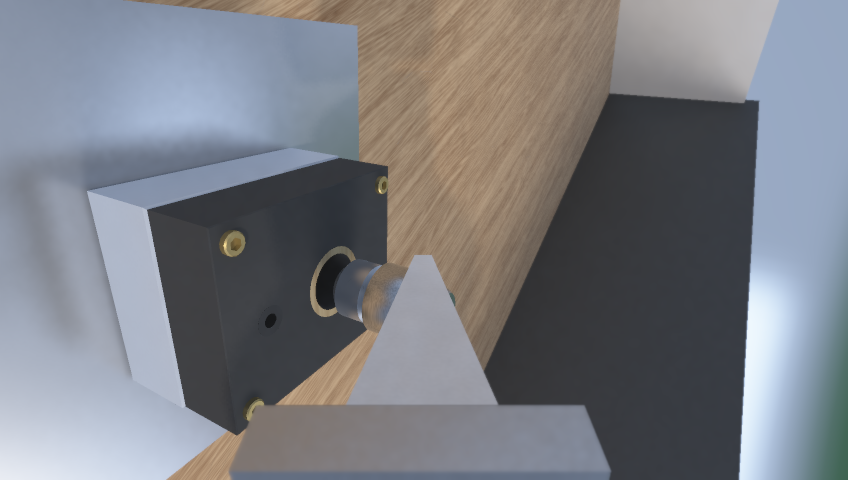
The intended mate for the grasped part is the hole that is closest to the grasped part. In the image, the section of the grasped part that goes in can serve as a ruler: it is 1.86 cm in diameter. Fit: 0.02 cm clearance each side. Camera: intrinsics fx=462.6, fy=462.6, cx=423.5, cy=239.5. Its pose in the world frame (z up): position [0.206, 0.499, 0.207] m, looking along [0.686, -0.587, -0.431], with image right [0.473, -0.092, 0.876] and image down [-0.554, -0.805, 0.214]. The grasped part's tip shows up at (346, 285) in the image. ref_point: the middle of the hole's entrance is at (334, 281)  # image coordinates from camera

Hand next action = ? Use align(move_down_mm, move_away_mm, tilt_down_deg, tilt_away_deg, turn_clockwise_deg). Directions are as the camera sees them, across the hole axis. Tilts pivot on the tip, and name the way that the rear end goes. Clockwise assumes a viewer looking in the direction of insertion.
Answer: align(0.0, 0.0, 0, 0, 0)
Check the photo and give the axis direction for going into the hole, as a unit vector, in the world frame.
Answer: [0.00, 0.00, -1.00]
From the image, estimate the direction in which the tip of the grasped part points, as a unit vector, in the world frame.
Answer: [0.00, 0.00, -1.00]
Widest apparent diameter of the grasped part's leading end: 41 px
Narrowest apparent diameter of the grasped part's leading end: 22 px
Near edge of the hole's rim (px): (317, 276)
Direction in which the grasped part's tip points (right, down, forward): [-0.88, -0.21, 0.43]
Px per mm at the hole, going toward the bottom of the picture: 3.1
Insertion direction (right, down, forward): [-0.88, -0.21, 0.43]
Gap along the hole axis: 4.6 mm
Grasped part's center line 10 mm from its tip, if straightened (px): (371, 293)
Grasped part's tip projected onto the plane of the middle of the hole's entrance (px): (334, 281)
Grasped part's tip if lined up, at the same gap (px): (346, 285)
